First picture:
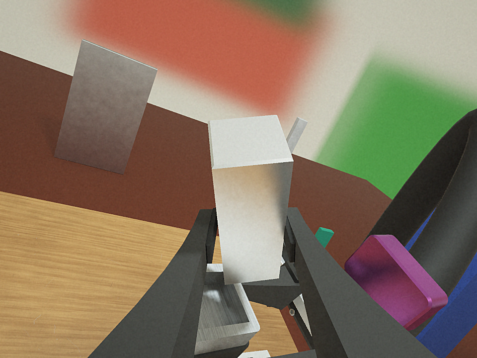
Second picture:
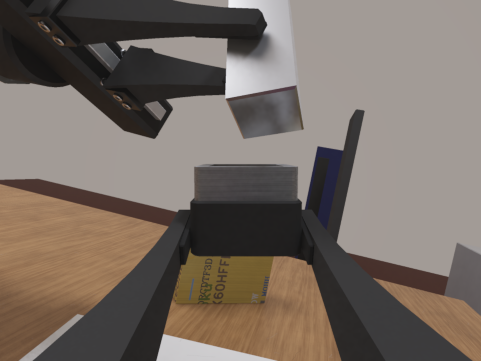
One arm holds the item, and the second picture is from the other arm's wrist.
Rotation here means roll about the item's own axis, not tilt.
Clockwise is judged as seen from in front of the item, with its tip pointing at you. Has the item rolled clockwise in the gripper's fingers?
Yes
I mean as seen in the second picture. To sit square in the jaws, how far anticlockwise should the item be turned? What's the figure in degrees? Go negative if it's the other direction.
6
